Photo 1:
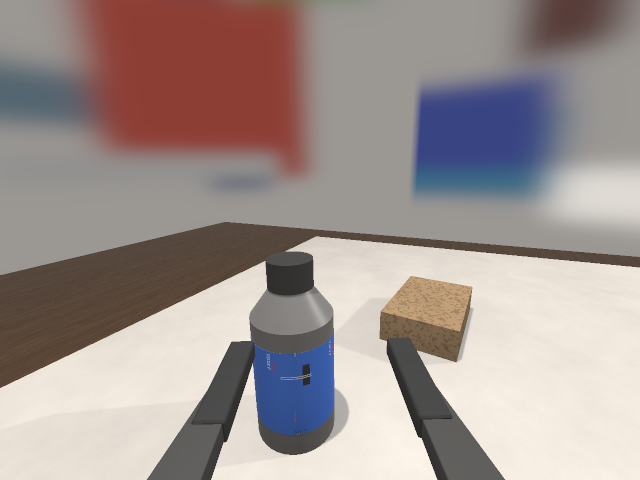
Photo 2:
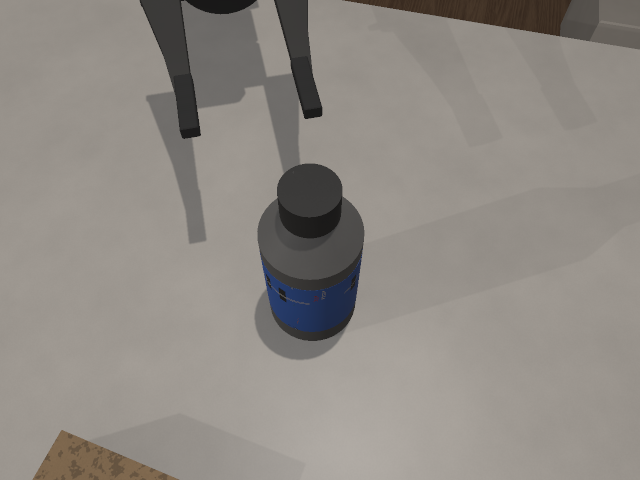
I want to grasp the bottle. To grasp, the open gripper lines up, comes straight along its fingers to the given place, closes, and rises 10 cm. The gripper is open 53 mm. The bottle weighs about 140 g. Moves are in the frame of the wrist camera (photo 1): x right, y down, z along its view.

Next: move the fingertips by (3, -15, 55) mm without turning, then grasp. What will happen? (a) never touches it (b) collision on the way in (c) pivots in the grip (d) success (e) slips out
b
